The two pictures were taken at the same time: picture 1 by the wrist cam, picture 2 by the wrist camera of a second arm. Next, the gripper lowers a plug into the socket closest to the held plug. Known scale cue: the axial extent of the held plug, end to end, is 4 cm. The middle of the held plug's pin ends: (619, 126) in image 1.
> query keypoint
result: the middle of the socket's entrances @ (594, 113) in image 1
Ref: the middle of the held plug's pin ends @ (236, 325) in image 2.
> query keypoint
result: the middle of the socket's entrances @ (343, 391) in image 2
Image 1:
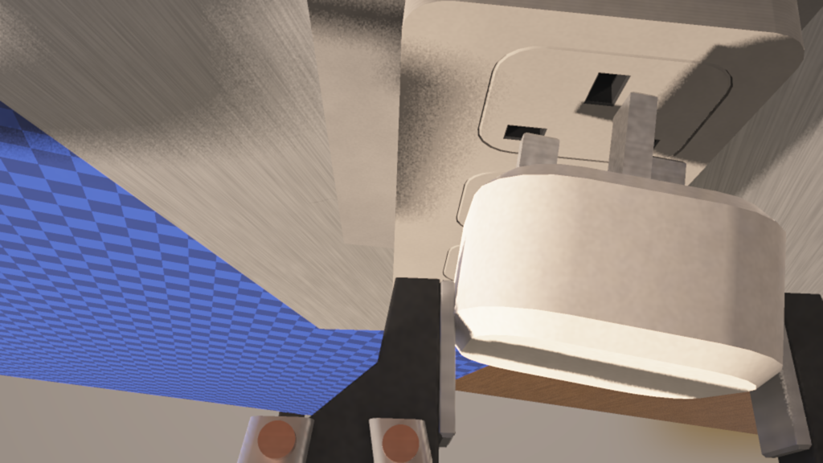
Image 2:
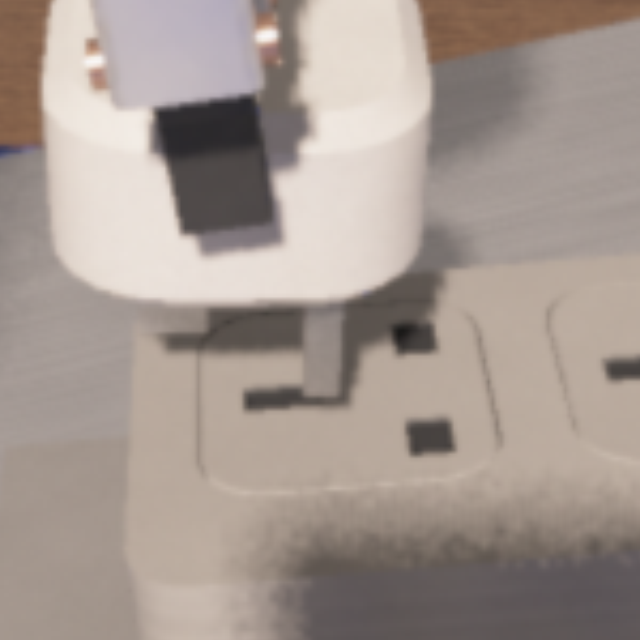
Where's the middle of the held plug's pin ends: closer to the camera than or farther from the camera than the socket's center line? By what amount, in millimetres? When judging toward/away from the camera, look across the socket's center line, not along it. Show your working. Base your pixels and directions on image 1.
Image 1: leading end at (619, 126), socket at (594, 113)
Image 2: leading end at (236, 325), socket at (343, 391)
Let g be the gap along the axis, d the offset away from image 1's camera, and s the offset to the right in image 1
s ≈ 4.1 mm
In image 1 it looks 2.3 mm out along the axis: 0.84 g + 0.54 d - 0.01 s = 2.3
In image 2 it looks -12.1 mm across the axis (right is positive): 0.95 d - 0.32 s = -12.1
Solving: g = 10.1 mm, d = -11.4 mm
Answer: closer, 11.4 mm

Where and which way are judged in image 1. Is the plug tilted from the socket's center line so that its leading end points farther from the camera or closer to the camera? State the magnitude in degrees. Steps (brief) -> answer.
If it were straight, the plug would be seen about 59° from end-on
It's seen about 62° from end-on
Its tail end leans 62 - 59 = 3° farther from the camera, so its leading end points closer to the camera
Answer: closer, 3°

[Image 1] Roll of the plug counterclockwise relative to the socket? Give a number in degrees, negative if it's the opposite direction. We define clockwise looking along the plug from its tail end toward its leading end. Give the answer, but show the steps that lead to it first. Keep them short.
Across its leading end, its midline runs from (533, 110) to (706, 142)
Matched to the socket, that would run from (533, 111) to (706, 142)
So it's rolled about 0°
Answer: 0

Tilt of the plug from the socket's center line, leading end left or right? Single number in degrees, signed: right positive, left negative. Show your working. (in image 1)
Leading end at (619, 126)
30 mm back along its center line: (600, 306)
If it were straight, that would be at (624, 304)
The difference has a component of 24.0 px left
At about 7.08 px/mm, that's 24.0 / 7.08 = 3.4 mm
Its tail end leans asin(3.4 / 30) = 7° that way, so its leading end points right
Answer: 7

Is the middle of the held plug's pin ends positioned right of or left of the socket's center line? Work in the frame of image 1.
right

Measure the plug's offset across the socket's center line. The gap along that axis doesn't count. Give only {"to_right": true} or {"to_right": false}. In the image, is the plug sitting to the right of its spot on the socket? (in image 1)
{"to_right": true}
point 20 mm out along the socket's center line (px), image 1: (595, 212)
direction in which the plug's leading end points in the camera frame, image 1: [0.18, -0.94, 0.29]
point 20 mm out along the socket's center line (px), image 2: (333, 246)
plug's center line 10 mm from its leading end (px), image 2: (236, 255)
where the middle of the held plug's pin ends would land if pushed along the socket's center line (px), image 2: (243, 397)
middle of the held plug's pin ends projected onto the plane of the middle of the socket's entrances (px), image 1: (617, 74)

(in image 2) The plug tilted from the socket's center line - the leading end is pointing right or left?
left

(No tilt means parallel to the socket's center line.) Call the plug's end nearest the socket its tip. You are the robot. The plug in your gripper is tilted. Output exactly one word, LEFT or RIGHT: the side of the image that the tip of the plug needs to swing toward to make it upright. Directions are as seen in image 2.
RIGHT
